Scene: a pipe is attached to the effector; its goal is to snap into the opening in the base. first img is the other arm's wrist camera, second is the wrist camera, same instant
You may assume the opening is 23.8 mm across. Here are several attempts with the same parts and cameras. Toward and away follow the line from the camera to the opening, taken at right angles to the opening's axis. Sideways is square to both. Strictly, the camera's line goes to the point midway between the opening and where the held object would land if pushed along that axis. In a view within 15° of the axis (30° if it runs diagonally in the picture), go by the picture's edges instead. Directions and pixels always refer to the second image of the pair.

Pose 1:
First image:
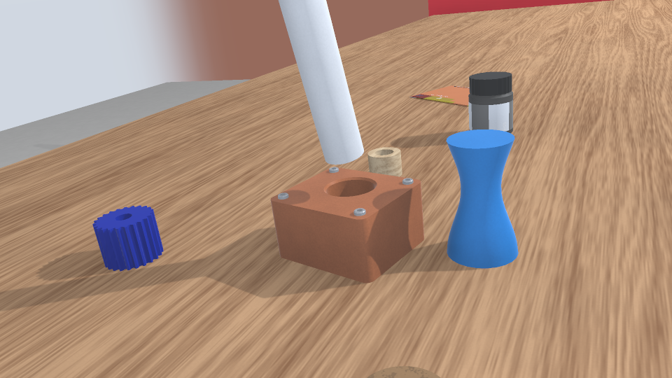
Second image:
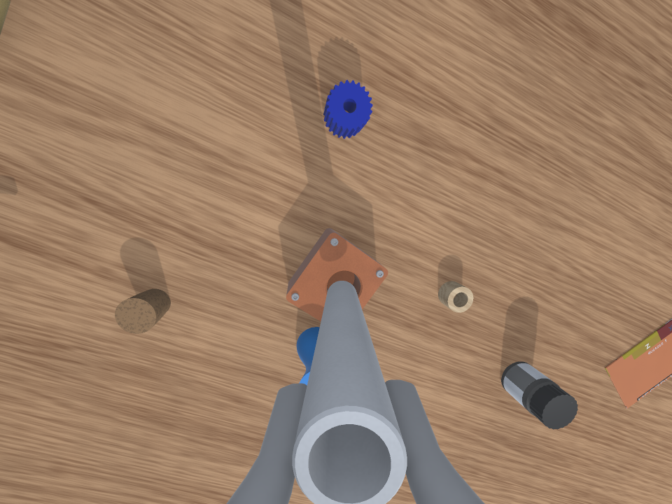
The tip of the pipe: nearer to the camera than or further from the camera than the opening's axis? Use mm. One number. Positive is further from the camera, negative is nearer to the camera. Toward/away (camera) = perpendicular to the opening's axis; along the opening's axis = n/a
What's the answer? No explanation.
-2

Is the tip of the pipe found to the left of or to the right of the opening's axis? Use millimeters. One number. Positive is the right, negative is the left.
-3

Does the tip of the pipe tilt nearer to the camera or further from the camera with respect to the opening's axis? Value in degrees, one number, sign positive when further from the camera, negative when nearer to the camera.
10.1

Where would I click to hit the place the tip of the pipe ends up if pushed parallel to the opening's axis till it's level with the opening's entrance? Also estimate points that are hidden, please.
(338, 286)

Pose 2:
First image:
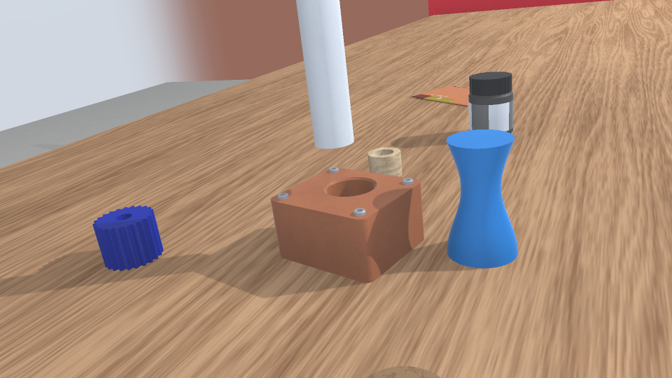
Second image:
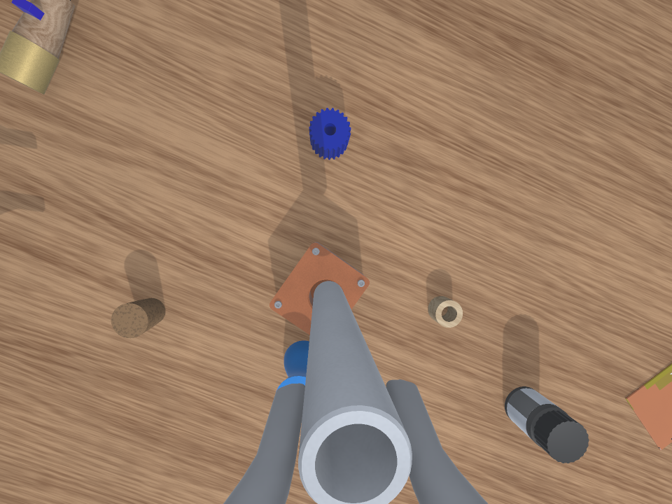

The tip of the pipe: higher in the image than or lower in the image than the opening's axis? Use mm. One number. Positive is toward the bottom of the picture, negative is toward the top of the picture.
-5

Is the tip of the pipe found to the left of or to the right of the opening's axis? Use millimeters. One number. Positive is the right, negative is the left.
1

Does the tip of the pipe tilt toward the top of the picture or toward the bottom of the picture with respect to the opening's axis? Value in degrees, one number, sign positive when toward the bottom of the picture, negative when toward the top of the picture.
0.0

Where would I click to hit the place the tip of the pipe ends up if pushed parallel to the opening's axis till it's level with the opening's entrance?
(327, 289)
